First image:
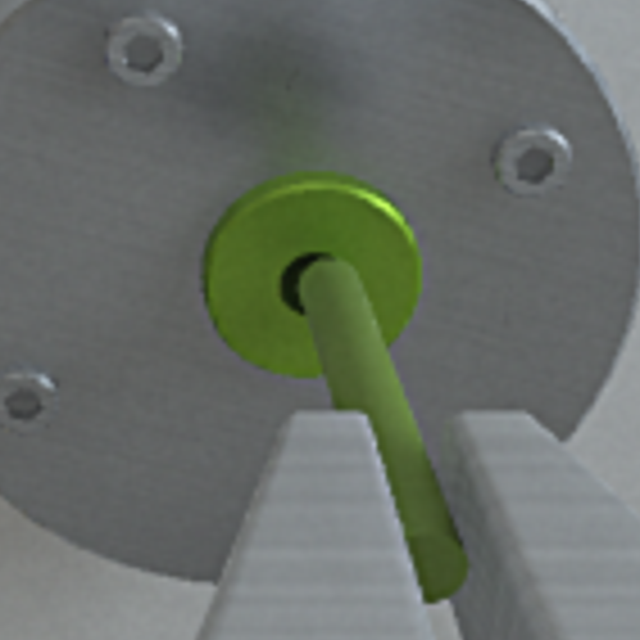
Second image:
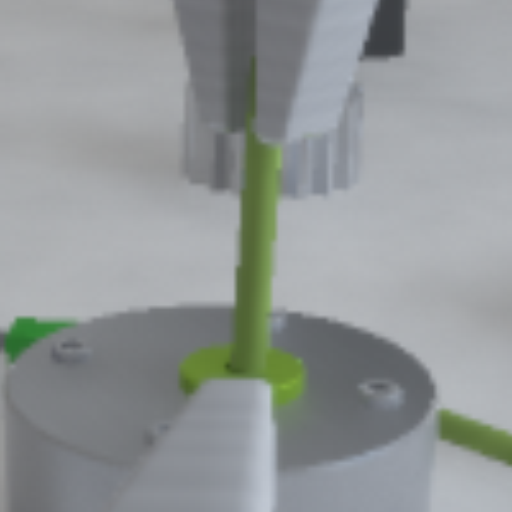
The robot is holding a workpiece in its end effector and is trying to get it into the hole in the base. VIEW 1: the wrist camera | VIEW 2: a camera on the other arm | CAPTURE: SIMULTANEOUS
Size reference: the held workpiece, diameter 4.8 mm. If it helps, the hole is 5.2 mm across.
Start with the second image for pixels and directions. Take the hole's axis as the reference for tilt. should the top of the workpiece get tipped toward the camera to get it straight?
yes

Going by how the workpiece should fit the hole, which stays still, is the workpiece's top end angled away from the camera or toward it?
The top end is angled 2 degrees away from the camera.

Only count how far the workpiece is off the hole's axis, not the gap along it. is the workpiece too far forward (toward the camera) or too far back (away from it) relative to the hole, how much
too far forward, 1 mm

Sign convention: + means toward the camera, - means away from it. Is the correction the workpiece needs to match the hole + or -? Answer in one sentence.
The correction is -.

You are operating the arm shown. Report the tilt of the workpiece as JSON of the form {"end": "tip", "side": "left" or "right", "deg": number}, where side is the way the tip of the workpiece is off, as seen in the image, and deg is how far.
{"end": "tip", "side": "left", "deg": 2}
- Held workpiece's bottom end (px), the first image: [329, 286]
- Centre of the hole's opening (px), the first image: [313, 284]
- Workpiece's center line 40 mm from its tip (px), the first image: [421, 551]
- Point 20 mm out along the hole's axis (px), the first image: [350, 409]
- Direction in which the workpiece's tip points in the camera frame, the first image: [0.00, -0.38, 0.93]
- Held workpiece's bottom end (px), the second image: [248, 366]
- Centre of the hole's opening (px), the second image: [242, 365]
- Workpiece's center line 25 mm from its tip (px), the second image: [260, 187]
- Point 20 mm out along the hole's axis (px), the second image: [247, 225]
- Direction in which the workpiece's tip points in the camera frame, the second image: [-0.08, 0.96, 0.27]
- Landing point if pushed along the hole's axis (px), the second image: [248, 368]
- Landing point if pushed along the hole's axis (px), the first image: [328, 285]
